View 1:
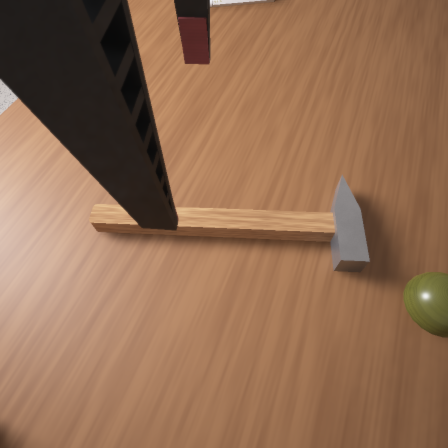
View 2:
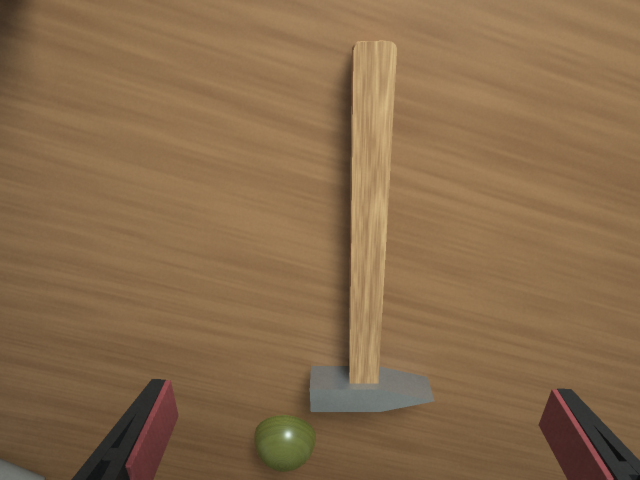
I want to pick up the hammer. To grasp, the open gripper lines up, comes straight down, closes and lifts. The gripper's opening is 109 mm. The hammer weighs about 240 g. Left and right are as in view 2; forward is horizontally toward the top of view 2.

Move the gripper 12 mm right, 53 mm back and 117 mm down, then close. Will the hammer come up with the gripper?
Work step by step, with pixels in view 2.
Open fingertips: [274, 307] and [452, 310]
Their height above the table: 5 mm
Way in: clear.
The fingers overlap it by 10 mm from their tips.
Width at the pads: 18 mm
Once gripped, the pads press on it head-on.
Weight: about 240 g
Center of mass: [359, 371], 47 mm horizontally from the middle of where it's gripped
The pads can hold that.
Answer: Yes.
